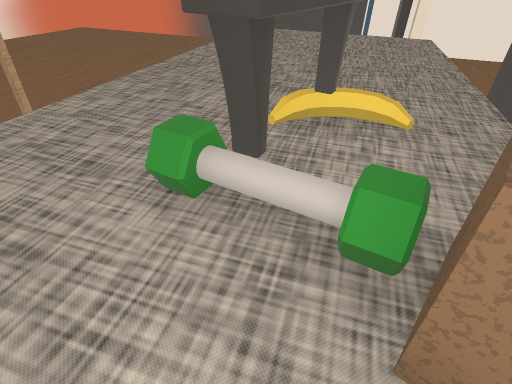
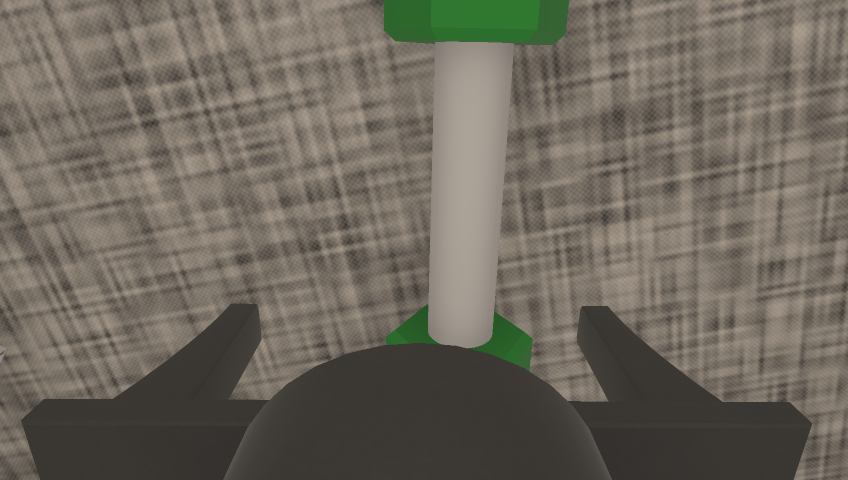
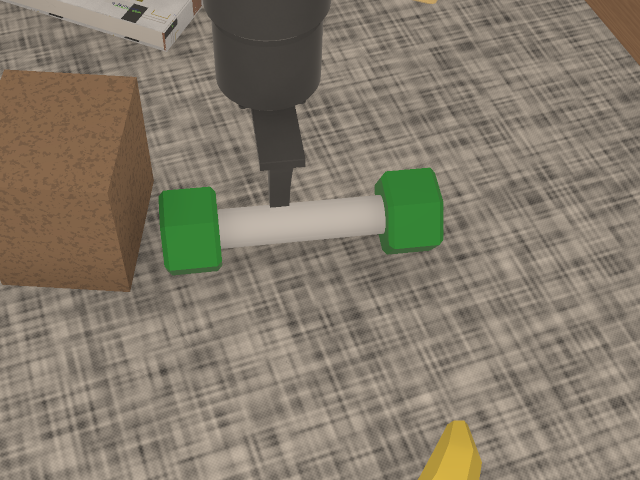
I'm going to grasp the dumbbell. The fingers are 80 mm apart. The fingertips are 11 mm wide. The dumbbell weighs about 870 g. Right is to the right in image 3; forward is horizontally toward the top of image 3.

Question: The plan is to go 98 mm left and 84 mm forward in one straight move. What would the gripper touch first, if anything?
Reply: The box
